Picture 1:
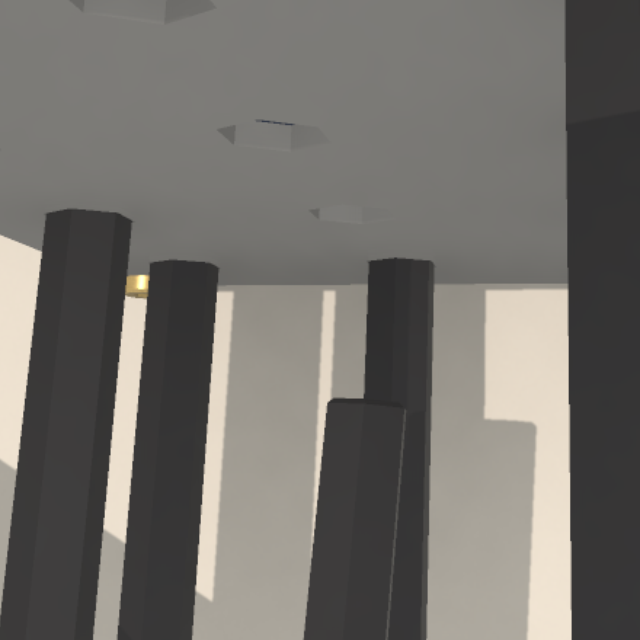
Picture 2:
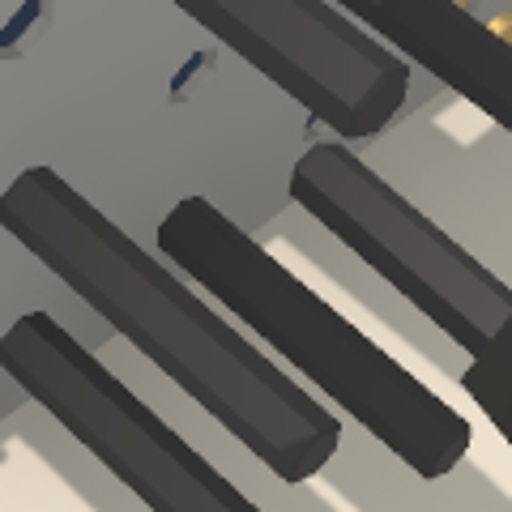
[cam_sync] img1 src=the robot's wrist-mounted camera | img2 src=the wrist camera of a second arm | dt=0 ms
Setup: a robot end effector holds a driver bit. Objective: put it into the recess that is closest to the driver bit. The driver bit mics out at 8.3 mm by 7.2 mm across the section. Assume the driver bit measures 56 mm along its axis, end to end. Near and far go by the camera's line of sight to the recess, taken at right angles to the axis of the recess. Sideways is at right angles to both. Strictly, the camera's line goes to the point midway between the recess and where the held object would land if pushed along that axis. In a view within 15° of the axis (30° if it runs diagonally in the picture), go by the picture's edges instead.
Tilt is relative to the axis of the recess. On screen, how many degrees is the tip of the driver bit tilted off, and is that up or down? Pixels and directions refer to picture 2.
2°, up

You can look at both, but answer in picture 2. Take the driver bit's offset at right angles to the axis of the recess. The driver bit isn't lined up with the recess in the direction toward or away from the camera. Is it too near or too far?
Too far

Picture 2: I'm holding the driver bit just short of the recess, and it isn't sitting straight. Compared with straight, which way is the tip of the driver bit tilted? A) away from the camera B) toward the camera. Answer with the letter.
A

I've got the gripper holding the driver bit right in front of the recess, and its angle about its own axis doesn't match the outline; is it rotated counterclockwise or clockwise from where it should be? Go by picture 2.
It's rotated 7° clockwise from where it should be.
